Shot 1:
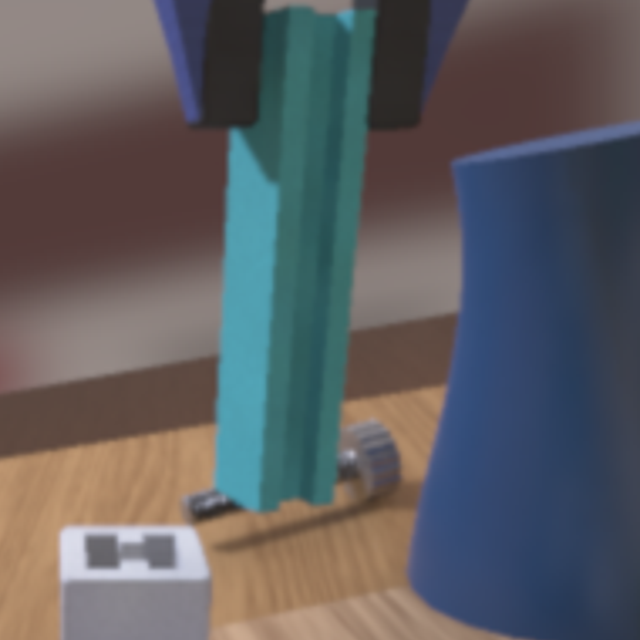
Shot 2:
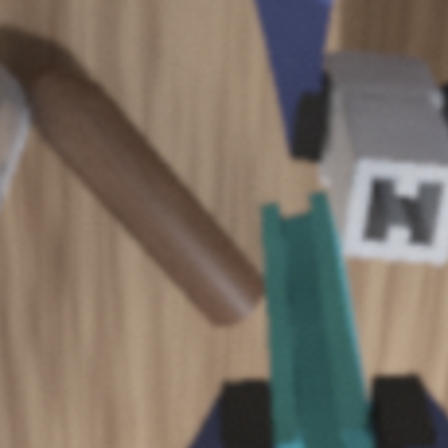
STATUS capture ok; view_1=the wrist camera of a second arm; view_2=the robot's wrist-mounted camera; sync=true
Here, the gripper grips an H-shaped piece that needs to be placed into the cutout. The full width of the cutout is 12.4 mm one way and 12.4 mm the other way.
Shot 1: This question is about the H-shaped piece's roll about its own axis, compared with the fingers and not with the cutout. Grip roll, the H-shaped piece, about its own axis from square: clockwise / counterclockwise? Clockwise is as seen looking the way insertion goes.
counterclockwise
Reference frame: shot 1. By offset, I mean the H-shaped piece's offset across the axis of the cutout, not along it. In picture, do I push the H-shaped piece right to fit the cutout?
No
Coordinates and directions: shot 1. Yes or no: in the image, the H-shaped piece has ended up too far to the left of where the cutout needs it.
No
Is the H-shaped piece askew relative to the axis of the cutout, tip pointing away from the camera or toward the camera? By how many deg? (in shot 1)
toward, 1.5 degrees
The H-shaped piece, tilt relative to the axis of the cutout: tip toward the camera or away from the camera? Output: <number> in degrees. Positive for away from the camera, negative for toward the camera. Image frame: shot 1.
-1.5
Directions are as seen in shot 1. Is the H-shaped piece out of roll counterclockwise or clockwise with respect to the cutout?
counterclockwise
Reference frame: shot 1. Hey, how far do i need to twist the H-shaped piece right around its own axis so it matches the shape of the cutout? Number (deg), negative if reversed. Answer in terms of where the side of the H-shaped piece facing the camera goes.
-21.0
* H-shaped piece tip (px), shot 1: (272, 497)
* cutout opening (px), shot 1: (132, 551)
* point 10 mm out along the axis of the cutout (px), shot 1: (134, 477)
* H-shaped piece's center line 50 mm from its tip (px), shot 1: (300, 71)
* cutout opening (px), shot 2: (403, 212)
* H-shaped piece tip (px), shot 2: (301, 224)
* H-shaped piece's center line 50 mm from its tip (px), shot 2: (326, 437)
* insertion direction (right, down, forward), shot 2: [-0.02, -0.41, 0.91]
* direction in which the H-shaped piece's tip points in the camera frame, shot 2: [-0.02, -0.44, 0.90]
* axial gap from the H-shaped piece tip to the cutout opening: 7.4 mm
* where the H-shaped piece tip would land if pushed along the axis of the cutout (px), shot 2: (298, 203)
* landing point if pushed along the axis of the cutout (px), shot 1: (268, 551)
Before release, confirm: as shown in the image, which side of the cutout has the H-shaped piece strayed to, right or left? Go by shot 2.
Left
